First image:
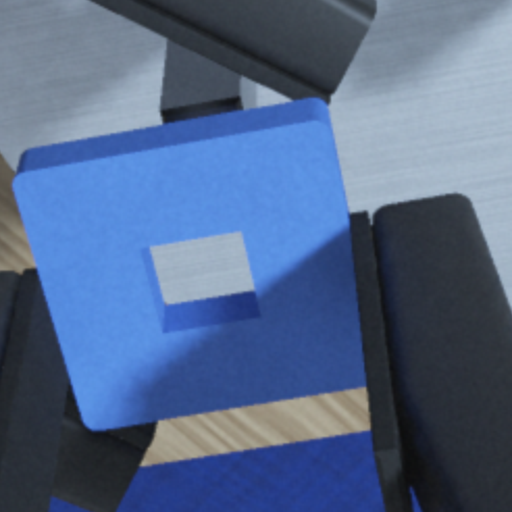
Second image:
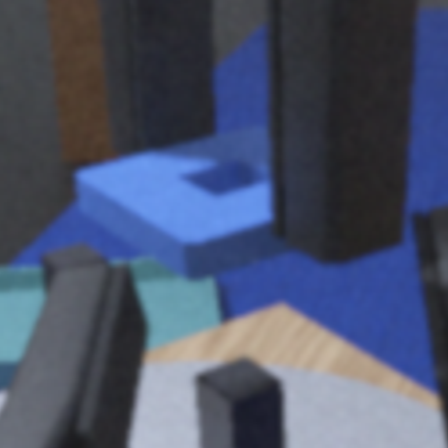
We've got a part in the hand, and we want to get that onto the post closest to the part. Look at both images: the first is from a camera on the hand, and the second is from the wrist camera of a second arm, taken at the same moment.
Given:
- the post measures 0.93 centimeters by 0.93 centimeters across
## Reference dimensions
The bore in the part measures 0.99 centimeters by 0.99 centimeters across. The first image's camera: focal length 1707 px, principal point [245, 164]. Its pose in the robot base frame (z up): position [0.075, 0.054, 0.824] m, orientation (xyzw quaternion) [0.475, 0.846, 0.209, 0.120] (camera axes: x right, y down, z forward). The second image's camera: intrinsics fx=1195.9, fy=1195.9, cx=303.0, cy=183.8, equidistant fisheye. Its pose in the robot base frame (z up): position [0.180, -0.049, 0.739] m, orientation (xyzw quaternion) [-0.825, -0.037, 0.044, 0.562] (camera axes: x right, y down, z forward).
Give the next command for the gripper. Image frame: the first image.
It's lined up and straight, so guide it straight on.
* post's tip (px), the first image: [208, 141]
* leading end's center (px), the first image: [202, 255]
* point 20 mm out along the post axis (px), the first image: [203, 231]
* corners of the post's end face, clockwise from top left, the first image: [165, 116], [235, 104], [250, 166], [181, 178]
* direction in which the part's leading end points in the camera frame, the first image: [0.00, -0.47, 0.88]
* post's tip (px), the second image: [238, 374]
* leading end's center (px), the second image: [229, 214]
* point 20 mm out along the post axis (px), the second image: [230, 245]
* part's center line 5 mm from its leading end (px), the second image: [227, 179]
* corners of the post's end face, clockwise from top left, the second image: [199, 372], [245, 354], [277, 376], [229, 395]
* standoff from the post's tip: 24.5 mm
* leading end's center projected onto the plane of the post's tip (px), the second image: [239, 373]
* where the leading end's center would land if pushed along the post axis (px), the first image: [208, 143]
